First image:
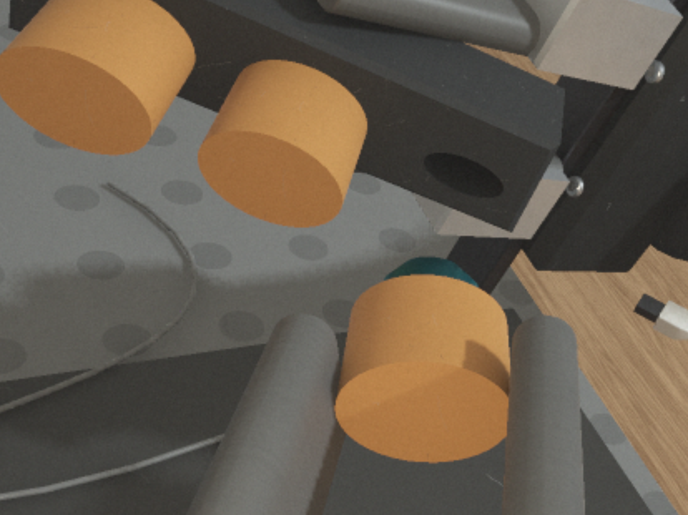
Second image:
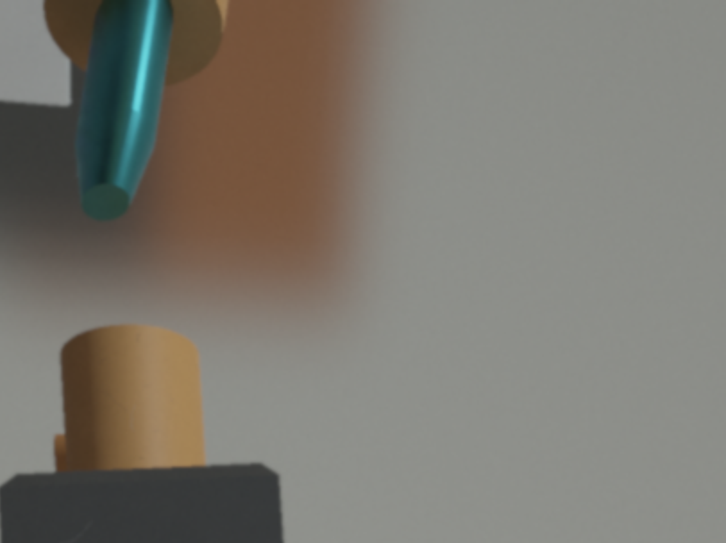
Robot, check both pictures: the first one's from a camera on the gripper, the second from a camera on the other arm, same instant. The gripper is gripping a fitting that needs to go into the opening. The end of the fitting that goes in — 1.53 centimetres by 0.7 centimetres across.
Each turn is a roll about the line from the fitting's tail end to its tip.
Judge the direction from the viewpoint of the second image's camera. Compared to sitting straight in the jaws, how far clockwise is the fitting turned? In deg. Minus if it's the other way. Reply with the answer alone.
-8
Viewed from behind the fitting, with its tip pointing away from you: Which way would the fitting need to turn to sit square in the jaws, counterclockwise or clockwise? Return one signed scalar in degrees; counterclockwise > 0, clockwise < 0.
8
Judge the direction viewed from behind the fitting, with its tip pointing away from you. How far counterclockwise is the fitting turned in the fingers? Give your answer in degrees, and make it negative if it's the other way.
-8
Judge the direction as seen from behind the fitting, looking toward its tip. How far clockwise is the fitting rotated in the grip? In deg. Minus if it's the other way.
8
